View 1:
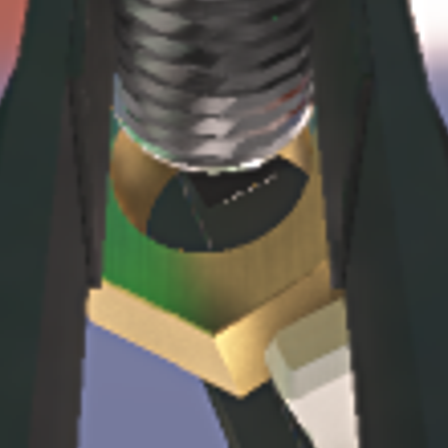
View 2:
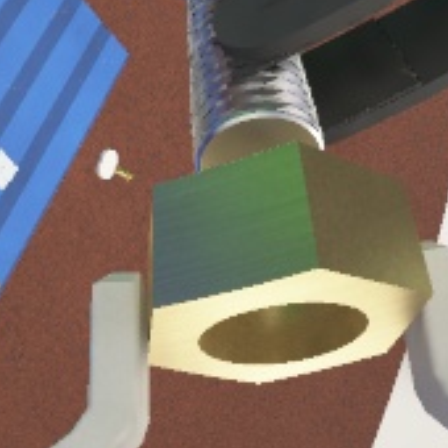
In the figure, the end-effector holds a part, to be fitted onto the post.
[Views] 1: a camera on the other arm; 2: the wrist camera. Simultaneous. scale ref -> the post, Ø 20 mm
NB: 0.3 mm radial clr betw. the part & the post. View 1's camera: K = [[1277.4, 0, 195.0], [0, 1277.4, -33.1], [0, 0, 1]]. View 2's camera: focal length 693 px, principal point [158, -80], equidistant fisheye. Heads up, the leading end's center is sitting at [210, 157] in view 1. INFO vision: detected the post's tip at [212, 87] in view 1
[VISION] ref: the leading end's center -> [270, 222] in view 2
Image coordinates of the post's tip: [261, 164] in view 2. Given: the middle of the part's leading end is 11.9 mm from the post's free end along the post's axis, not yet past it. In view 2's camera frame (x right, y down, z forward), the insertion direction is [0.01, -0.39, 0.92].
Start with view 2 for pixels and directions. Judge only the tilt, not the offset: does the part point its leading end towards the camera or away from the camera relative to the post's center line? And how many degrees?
Towards, 11°
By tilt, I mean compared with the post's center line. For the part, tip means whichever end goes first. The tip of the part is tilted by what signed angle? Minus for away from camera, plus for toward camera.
+11°
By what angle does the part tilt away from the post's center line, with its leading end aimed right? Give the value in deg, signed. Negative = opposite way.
1
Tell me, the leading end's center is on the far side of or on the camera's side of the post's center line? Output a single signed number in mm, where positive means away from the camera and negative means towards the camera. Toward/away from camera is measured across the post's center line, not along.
-0.1
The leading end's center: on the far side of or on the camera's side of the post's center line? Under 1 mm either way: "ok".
ok
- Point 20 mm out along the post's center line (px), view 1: [210, 199]
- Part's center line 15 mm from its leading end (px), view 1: [233, 222]
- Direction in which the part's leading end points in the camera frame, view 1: [-0.18, -0.59, -0.79]
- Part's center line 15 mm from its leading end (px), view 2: [282, 322]
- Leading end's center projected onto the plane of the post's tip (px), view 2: [261, 163]
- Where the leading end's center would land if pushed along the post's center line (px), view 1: [211, 87]
